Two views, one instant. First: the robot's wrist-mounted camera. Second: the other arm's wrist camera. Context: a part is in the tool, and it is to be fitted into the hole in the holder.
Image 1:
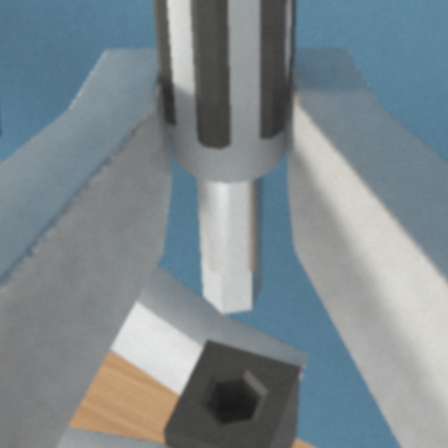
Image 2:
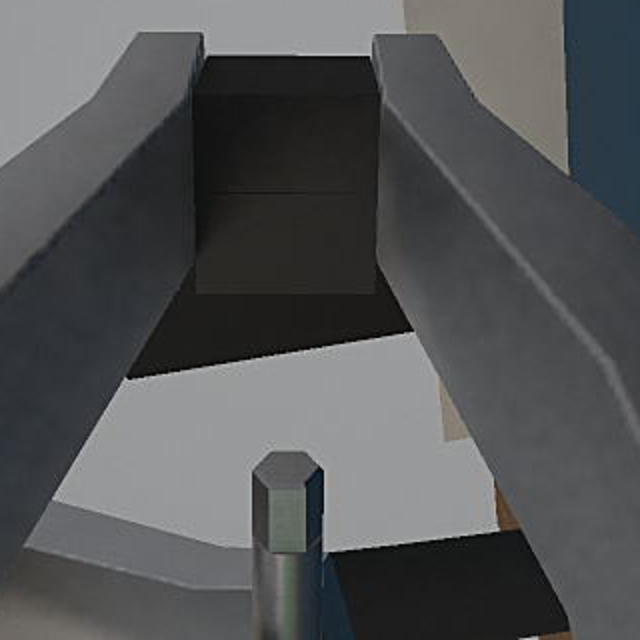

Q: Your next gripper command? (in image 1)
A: It's lined up and straight, so guide it straight in.
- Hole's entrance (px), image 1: (233, 397)
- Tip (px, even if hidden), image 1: (233, 293)
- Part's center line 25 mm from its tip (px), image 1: (230, 184)
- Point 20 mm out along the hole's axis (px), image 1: (232, 330)
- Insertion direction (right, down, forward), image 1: [-0.03, 0.76, 0.65]
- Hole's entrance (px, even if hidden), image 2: (287, 260)
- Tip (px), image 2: (287, 466)
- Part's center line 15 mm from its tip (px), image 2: (287, 562)
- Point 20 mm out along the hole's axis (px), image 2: (286, 402)
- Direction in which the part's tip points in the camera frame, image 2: [0.02, -0.96, -0.27]
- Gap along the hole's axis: 30 mm
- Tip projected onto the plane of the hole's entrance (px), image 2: (288, 259)
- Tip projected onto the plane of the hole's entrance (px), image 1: (235, 396)
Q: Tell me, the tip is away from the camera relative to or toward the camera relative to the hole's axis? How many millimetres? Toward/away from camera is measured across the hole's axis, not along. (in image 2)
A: 0 mm
